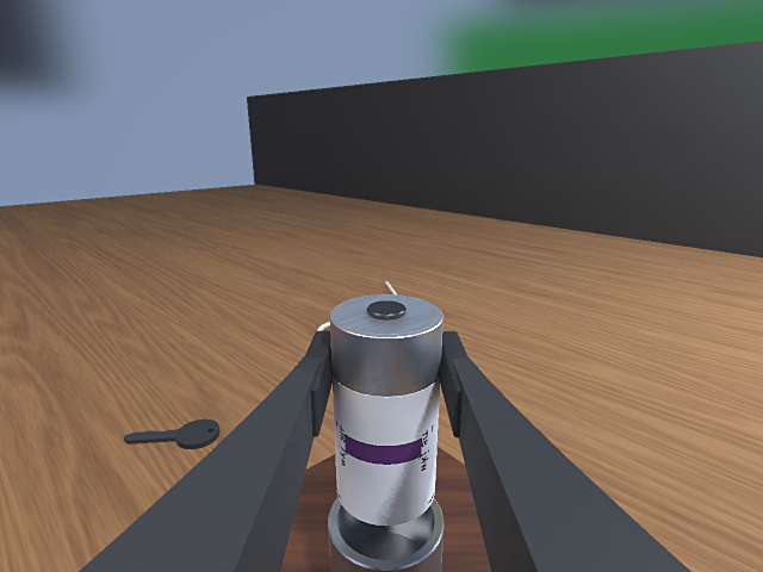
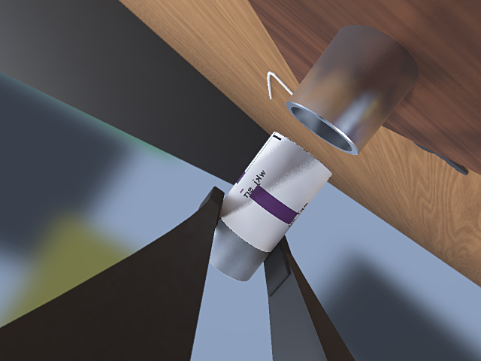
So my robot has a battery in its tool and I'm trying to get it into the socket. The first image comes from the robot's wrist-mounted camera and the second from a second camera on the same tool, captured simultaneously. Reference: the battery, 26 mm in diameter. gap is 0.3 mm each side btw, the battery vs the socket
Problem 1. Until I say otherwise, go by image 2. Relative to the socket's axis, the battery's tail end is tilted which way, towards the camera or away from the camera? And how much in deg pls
Towards, 0.2°
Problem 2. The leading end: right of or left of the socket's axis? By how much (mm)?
0.0 mm
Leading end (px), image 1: (385, 486)
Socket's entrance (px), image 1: (385, 516)
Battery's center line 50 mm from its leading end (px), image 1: (386, 312)
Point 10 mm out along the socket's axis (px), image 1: (385, 487)
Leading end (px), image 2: (303, 152)
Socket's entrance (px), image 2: (320, 129)
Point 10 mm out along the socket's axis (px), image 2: (303, 151)
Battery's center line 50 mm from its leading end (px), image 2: (222, 257)
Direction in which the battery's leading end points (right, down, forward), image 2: [0.59, -0.80, -0.12]
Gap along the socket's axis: 10.2 mm
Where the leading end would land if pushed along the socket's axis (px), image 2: (320, 129)
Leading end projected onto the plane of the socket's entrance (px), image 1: (385, 516)
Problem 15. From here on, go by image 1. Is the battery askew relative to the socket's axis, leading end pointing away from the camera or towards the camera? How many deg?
Away, 0.2°
